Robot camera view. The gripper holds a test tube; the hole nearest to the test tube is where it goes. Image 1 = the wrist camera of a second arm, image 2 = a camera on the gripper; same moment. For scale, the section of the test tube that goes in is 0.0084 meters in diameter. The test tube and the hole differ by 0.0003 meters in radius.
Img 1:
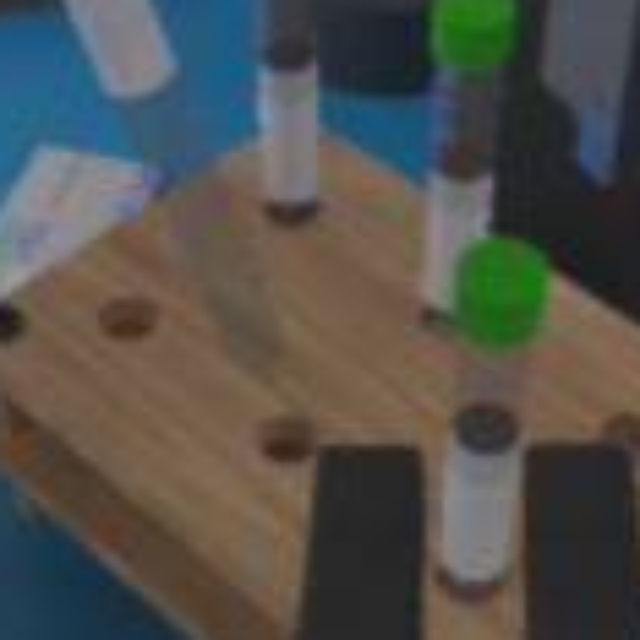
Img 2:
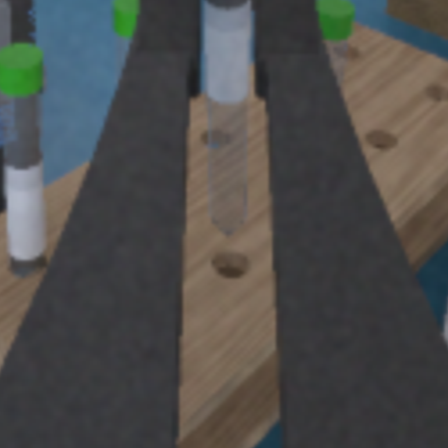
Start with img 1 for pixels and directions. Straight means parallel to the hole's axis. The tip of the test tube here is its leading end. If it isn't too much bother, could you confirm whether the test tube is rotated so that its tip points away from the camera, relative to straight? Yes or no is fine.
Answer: No

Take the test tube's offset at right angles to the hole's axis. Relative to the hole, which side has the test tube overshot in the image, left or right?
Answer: Left

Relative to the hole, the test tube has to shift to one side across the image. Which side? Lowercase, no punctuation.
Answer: right

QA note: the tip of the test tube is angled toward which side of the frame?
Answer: Right

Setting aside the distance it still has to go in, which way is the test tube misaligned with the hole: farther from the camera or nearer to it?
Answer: Farther

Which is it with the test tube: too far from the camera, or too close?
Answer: Too far from the camera, 1 mm.
